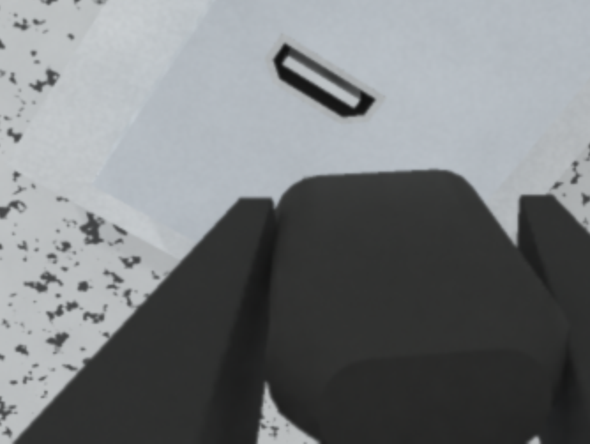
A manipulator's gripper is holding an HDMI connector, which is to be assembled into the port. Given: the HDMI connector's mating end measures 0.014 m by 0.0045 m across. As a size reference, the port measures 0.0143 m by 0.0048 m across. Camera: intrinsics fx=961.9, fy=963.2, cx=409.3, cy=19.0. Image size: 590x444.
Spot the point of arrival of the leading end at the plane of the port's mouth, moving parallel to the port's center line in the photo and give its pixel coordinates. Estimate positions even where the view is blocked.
[372, 83]
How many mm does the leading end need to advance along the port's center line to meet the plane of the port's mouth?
26.9 mm
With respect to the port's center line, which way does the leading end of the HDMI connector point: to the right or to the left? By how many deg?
4° left
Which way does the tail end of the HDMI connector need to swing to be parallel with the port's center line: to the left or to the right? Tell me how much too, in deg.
4° left
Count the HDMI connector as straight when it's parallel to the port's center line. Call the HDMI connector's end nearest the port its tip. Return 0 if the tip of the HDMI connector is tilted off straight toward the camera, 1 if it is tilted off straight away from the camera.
1
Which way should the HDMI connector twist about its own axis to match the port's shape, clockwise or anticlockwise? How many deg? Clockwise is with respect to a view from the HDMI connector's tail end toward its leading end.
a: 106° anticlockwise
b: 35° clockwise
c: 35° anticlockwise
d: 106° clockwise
b
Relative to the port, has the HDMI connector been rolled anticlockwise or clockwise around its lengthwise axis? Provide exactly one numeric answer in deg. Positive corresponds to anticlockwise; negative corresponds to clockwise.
35
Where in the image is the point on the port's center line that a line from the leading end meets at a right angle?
[305, 194]
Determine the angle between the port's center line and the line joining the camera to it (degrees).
25
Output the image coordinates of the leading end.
[370, 192]
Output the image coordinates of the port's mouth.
[321, 84]
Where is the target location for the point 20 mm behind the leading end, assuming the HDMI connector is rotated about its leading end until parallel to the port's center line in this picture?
[367, 316]
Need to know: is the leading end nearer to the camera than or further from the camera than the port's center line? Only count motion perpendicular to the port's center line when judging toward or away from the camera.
nearer
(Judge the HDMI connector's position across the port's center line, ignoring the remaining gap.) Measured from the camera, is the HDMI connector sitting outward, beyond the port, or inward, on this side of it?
Inward
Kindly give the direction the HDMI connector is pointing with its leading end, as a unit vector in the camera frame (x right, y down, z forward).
[-0.12, -0.09, 0.99]
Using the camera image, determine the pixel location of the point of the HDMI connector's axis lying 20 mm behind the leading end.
[389, 256]
